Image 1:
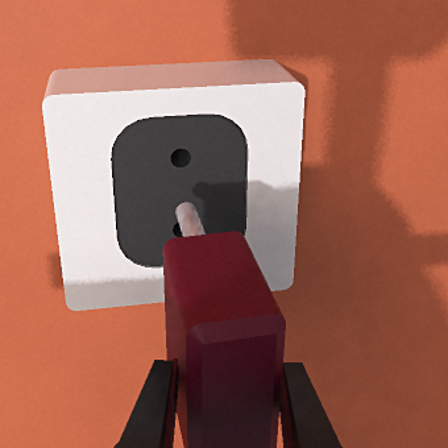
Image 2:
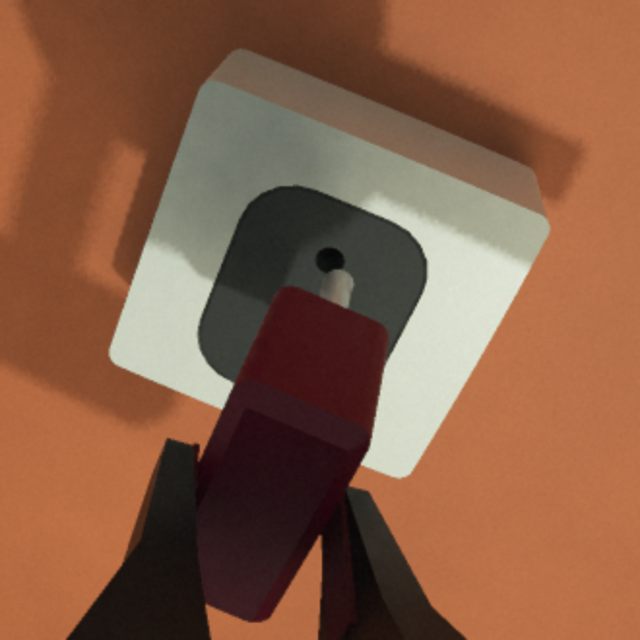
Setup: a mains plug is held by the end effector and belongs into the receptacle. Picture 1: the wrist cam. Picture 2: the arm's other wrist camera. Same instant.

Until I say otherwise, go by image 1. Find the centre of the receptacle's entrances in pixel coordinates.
[181, 194]
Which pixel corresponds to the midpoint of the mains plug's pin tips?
[185, 247]
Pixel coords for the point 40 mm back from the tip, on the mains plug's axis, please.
[229, 384]
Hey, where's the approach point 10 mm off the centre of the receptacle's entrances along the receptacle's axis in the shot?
[187, 214]
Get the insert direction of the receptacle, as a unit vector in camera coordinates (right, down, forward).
[-0.15, -0.40, 0.90]
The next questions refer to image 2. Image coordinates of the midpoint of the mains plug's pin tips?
[314, 334]
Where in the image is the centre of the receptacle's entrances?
[308, 307]
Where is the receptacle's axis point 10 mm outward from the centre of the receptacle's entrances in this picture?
[300, 338]
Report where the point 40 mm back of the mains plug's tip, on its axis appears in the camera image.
[258, 497]
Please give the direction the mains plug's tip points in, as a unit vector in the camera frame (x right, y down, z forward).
[0.24, -0.30, 0.92]
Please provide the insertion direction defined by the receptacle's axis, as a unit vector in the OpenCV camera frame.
[0.21, -0.36, 0.91]
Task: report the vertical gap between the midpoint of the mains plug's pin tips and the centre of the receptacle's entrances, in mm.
16 mm
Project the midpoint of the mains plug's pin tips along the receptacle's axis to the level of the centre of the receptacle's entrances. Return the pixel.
[326, 285]
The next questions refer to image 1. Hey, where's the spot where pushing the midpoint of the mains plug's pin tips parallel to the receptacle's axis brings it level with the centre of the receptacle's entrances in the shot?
[177, 213]
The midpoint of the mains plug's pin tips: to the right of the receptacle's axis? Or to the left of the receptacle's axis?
left
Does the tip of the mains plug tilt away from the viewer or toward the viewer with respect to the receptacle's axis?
toward
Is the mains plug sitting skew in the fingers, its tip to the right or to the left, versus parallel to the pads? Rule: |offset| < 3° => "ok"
left
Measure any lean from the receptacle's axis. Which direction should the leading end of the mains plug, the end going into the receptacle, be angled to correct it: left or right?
right
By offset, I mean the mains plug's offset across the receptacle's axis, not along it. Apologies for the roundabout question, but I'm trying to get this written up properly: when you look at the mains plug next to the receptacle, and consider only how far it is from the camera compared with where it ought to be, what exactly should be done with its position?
Move it closer to the camera
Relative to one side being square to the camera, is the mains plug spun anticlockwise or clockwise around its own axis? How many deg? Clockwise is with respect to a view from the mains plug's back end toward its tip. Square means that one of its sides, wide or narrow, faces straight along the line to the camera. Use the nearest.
clockwise, 14°
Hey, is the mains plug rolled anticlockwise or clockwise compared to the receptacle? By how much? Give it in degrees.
0°
